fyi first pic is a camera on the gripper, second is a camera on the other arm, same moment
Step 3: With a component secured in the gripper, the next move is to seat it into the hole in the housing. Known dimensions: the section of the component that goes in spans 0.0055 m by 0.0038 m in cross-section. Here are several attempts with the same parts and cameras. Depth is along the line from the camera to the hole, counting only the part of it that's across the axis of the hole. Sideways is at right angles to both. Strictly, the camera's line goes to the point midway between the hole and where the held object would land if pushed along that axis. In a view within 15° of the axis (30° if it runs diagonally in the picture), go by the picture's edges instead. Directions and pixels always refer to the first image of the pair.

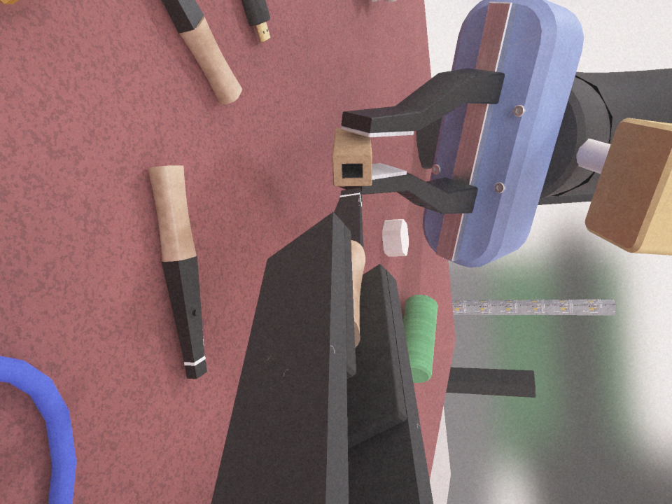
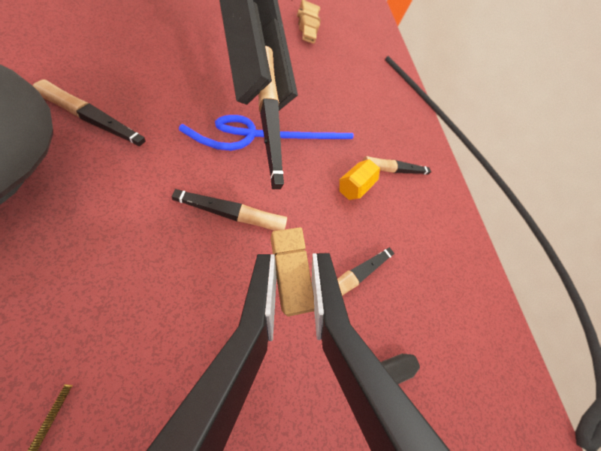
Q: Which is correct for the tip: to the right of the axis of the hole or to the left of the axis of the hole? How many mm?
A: 0.0 mm
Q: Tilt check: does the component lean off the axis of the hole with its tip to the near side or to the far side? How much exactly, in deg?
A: 3° to the far side
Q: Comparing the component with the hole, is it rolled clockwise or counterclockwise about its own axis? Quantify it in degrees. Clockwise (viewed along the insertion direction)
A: 9° counterclockwise
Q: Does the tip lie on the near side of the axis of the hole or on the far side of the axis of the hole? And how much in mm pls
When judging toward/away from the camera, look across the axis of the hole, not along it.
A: 0.0 mm
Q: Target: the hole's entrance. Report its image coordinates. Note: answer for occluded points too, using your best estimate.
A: (352, 170)

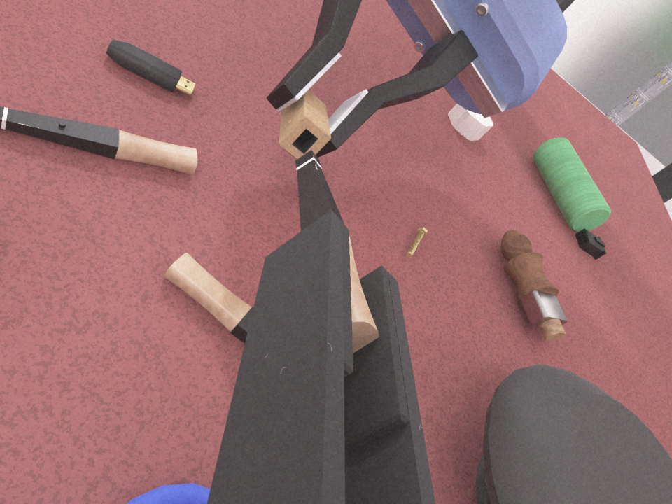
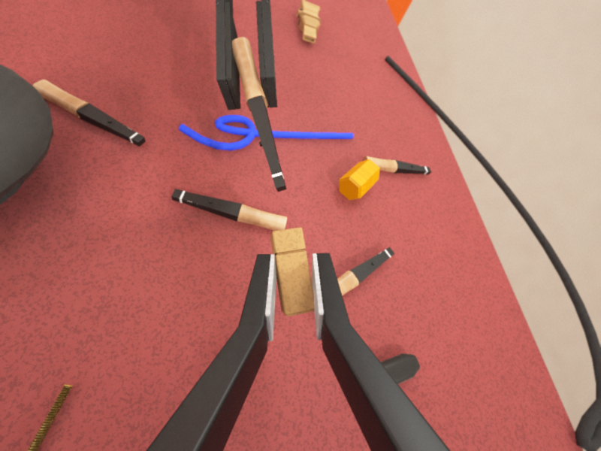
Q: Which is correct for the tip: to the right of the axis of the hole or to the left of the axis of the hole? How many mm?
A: 0.3 mm right
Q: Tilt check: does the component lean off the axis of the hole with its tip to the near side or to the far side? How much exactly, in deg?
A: 4° to the near side
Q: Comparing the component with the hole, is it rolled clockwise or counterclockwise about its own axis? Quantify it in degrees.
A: 14° clockwise
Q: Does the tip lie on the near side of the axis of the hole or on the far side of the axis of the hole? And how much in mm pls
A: 1.8 mm to the near side
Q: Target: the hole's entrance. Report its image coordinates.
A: (305, 141)

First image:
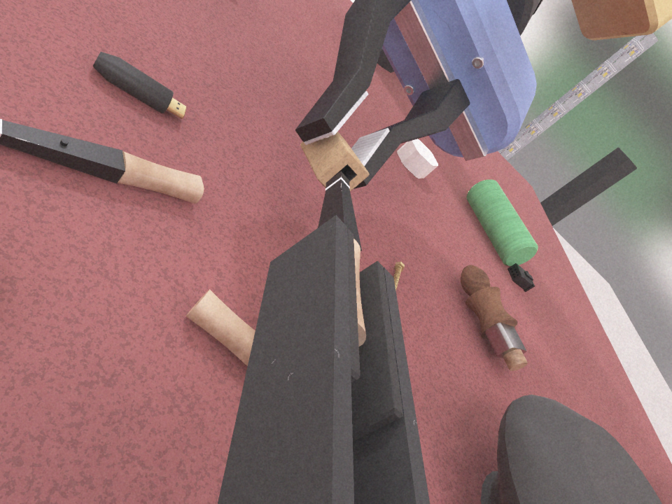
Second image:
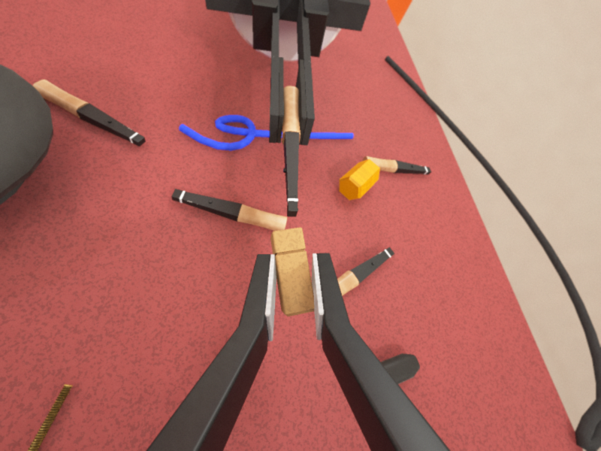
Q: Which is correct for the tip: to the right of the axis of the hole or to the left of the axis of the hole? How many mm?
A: 2.2 mm left
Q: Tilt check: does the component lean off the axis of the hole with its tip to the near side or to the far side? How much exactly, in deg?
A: 8° to the far side
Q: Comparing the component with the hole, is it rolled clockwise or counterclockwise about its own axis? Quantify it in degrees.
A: 0°
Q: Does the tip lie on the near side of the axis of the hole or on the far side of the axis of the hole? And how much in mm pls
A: 3.8 mm to the near side
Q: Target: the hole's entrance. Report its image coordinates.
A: (343, 177)

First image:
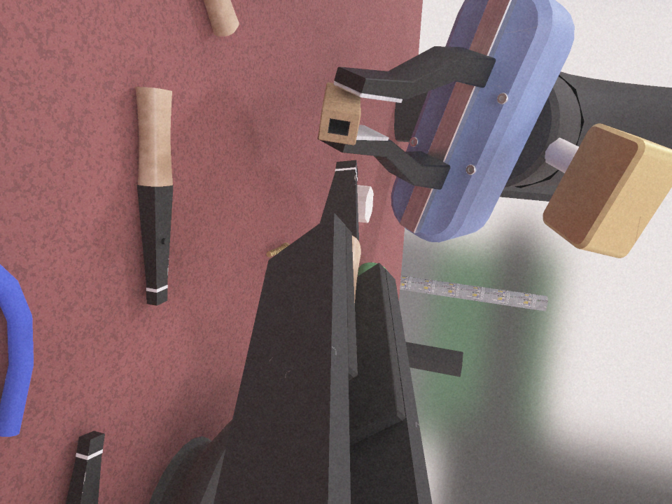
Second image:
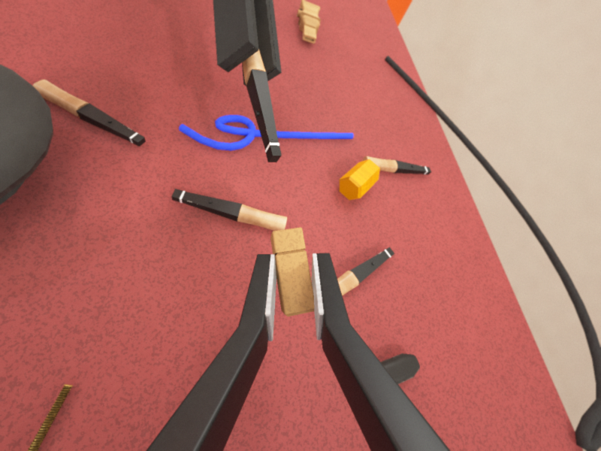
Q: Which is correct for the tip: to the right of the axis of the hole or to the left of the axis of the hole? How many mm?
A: 3.3 mm right
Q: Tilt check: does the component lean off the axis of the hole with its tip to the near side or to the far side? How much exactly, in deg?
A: 3° to the near side
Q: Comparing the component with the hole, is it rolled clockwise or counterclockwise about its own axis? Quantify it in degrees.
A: 17° counterclockwise
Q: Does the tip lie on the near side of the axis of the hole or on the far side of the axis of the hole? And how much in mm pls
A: 0.2 mm to the far side
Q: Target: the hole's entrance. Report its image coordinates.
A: (338, 127)

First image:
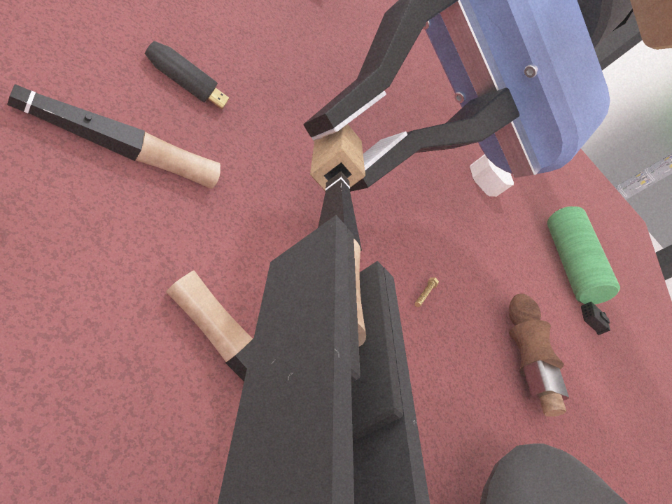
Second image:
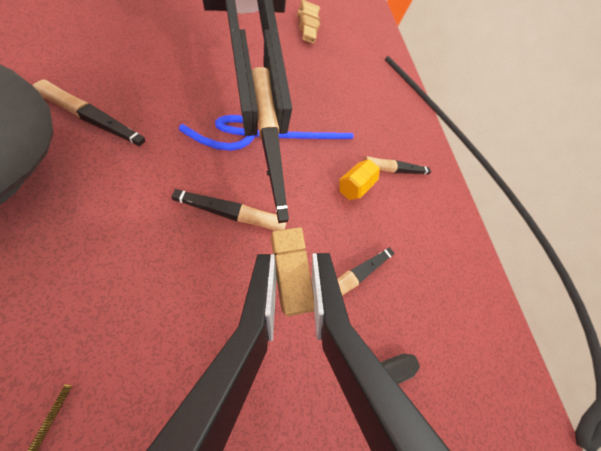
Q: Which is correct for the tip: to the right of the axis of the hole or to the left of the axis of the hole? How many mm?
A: 0.0 mm
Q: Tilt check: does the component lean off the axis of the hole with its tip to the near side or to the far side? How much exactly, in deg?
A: 0°
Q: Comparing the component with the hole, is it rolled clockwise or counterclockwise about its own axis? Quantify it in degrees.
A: 0°
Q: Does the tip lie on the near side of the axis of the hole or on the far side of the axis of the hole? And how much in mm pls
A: 0.0 mm
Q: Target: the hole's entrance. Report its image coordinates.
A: (337, 175)

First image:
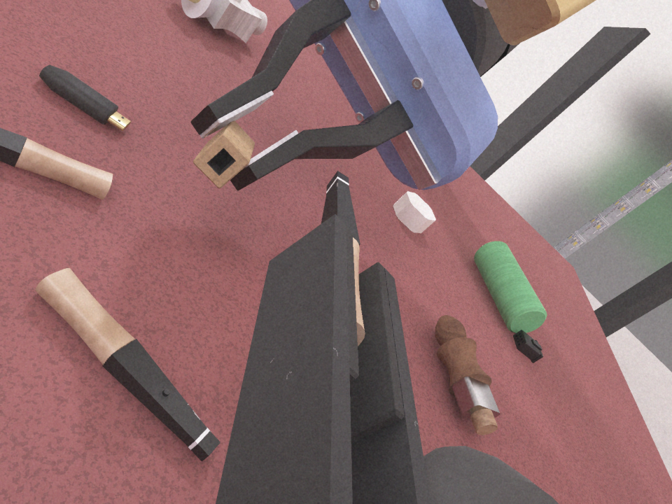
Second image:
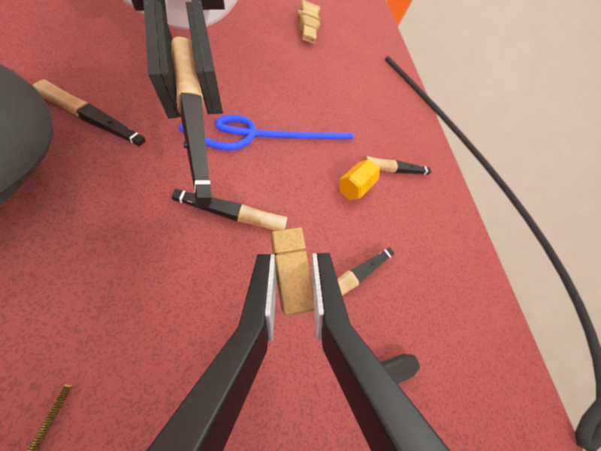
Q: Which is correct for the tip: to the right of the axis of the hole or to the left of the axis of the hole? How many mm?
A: 32.9 mm right
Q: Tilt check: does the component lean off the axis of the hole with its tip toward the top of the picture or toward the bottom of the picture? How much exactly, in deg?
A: 9° up
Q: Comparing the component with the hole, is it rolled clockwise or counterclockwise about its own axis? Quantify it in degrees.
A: 17° counterclockwise
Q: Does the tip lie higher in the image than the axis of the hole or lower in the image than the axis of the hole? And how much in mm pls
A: 4.5 mm lower
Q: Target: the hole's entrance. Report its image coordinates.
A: (221, 162)
